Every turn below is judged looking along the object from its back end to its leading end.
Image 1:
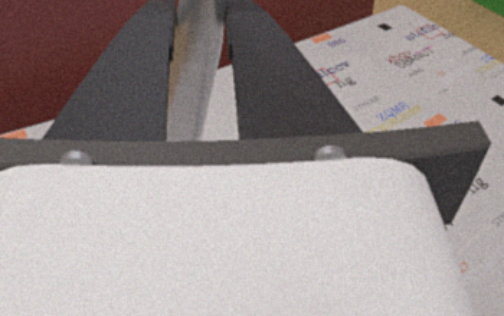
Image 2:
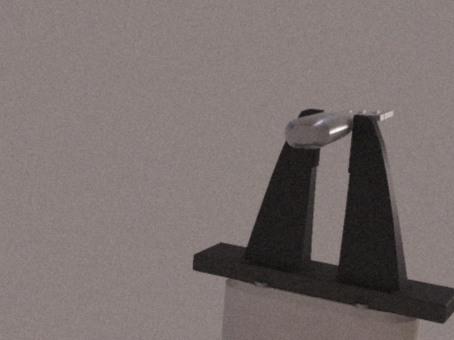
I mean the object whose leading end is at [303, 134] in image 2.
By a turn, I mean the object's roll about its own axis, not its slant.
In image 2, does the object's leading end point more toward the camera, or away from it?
toward

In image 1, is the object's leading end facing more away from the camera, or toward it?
away

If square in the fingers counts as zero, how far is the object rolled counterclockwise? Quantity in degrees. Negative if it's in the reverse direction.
-6
